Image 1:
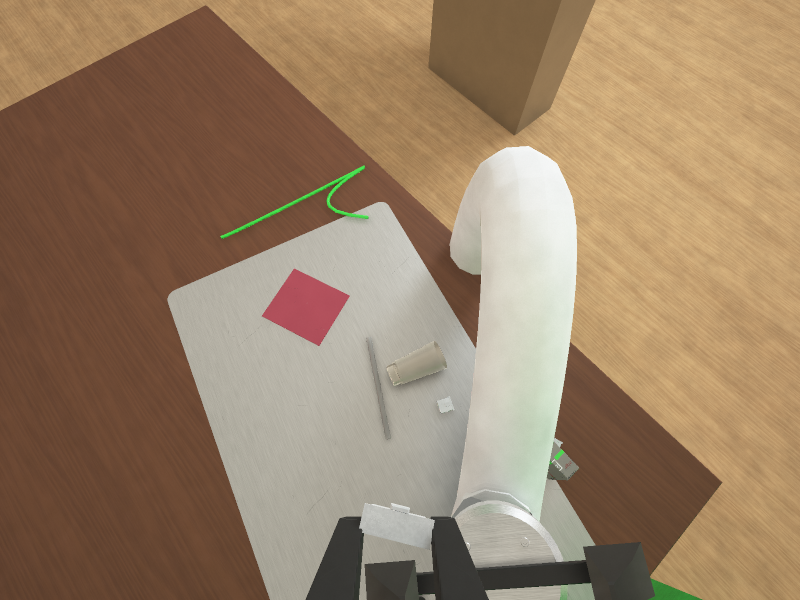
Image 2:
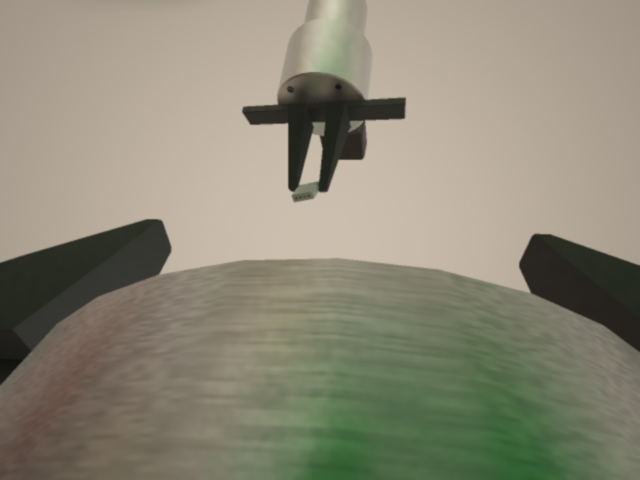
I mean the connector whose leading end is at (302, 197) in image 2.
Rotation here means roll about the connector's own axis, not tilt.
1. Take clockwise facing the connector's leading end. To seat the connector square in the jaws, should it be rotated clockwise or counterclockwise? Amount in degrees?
13° clockwise
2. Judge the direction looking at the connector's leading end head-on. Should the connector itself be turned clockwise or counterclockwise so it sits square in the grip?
Clockwise
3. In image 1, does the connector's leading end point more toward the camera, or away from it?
Away
